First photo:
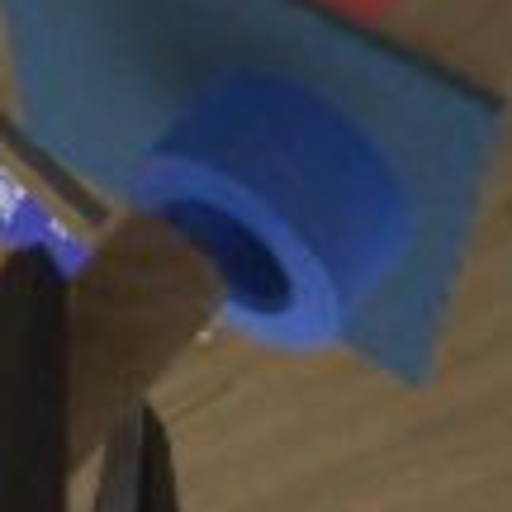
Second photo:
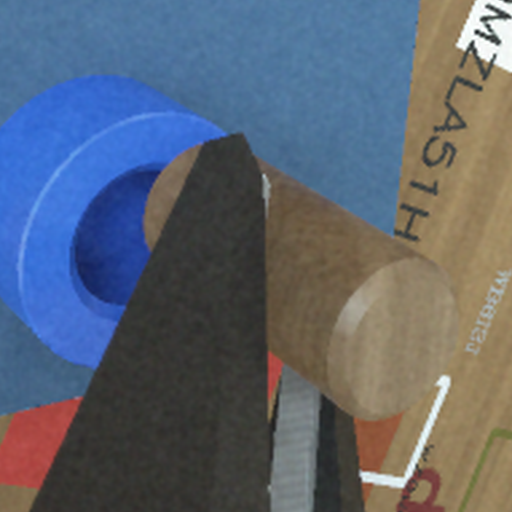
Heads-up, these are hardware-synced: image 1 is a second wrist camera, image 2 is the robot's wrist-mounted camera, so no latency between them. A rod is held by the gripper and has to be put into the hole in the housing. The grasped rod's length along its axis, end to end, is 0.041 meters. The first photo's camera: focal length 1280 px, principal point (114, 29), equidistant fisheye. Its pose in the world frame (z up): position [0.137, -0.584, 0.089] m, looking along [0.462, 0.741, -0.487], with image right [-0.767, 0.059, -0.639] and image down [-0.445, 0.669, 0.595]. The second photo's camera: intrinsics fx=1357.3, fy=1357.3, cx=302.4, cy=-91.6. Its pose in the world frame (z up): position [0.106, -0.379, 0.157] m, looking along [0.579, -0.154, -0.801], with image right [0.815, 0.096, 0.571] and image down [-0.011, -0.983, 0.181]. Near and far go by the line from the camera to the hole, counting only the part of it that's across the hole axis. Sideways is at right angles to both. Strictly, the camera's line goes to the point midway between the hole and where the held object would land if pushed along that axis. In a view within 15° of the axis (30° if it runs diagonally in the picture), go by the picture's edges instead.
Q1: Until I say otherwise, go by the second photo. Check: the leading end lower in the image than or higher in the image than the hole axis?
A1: higher

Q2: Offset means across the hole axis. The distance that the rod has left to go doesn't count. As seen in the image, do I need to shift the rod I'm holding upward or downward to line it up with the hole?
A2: downward

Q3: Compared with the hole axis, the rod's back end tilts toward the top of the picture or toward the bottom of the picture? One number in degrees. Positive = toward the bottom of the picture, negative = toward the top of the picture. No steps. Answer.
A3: 0

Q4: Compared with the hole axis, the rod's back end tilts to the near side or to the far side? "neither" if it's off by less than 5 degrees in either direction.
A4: neither

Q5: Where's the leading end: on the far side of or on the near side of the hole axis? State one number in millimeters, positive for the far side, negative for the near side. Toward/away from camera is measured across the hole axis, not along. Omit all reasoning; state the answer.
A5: 2.4
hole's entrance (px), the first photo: (226, 257)
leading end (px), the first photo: (180, 255)
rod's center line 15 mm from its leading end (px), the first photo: (106, 336)
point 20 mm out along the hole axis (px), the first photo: (124, 370)
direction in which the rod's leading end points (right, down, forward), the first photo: [0.63, -0.60, 0.48]
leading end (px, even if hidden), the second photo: (199, 204)
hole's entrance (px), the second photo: (145, 242)
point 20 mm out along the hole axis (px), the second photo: (231, 310)
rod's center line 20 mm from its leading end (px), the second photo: (289, 265)
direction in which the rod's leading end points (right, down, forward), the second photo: [-0.57, -0.17, 0.80]
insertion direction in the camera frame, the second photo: [-0.57, -0.18, 0.80]
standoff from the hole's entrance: 1.1 mm
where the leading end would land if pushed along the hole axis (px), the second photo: (194, 200)
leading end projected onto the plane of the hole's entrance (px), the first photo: (185, 249)

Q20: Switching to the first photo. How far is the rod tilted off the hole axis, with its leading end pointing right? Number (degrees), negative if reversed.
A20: 0
